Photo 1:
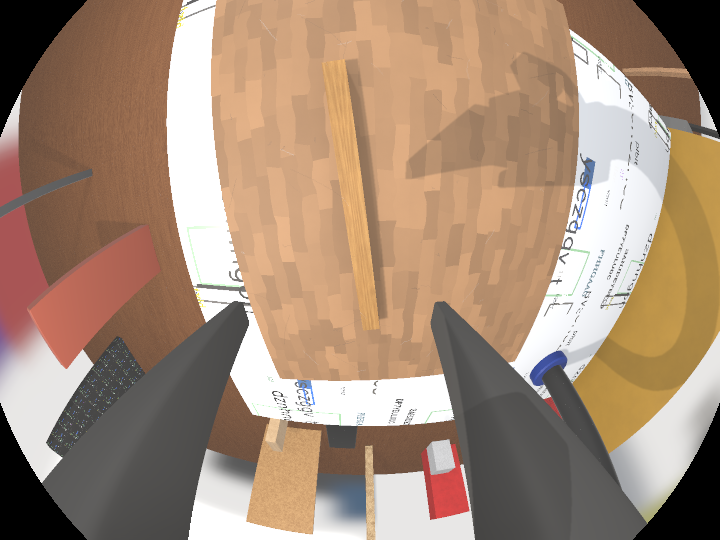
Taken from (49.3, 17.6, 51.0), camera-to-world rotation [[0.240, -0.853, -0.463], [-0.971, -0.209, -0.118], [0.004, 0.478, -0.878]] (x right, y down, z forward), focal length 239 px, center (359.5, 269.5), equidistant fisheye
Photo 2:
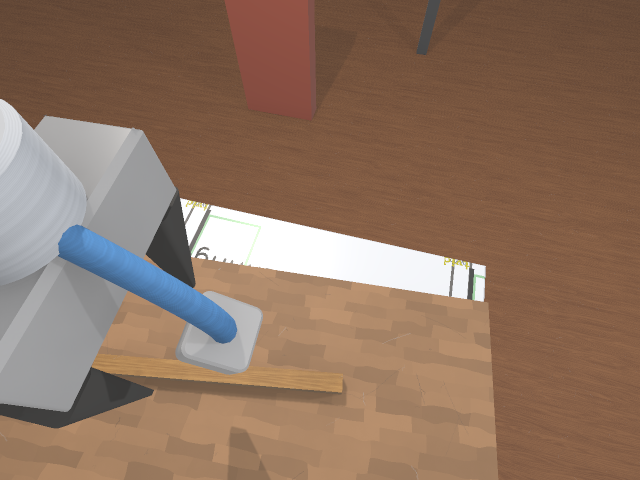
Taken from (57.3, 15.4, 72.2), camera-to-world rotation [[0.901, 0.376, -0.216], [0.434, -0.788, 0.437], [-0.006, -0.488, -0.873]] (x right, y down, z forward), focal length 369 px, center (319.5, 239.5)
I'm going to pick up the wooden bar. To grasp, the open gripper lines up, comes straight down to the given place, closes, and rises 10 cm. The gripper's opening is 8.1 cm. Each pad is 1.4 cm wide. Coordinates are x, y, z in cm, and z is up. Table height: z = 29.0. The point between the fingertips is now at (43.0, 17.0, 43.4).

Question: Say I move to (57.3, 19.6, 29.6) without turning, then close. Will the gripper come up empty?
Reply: No.

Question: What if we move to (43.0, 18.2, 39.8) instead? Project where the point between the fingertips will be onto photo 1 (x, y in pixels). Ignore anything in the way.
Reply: (320, 268)

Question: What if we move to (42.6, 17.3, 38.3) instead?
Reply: (336, 265)
